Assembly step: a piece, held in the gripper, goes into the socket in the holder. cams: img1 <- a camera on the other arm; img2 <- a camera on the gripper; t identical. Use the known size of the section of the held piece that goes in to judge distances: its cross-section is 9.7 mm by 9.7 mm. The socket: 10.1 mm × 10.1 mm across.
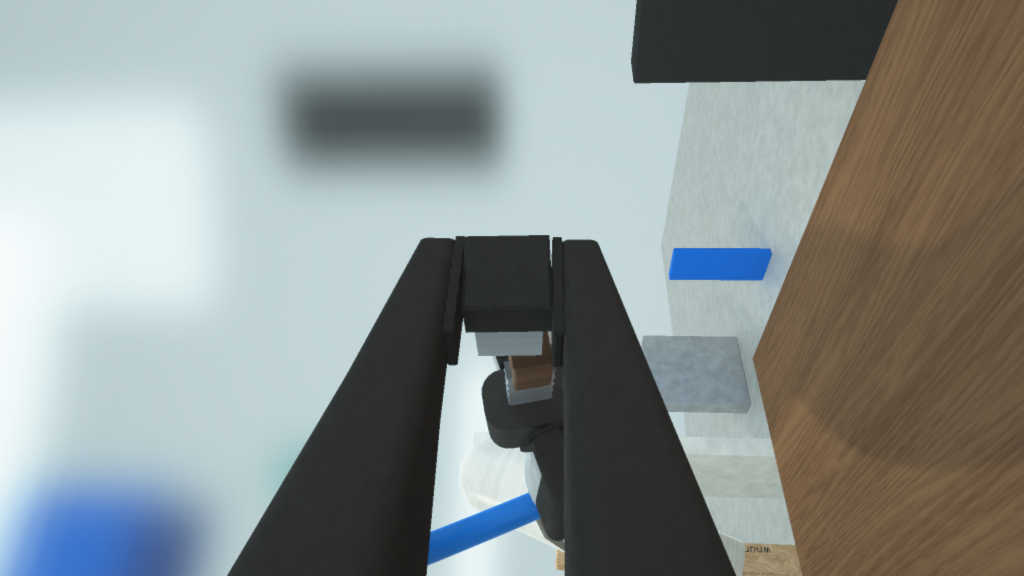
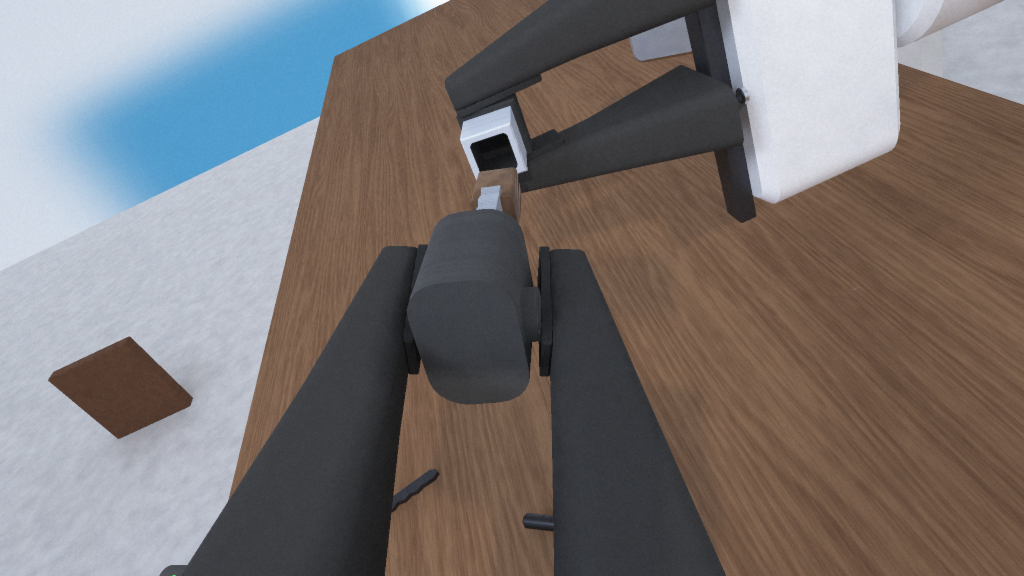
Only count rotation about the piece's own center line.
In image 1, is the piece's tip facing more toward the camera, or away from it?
toward
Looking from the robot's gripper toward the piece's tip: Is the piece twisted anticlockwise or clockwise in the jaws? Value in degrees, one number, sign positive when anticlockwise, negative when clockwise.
11
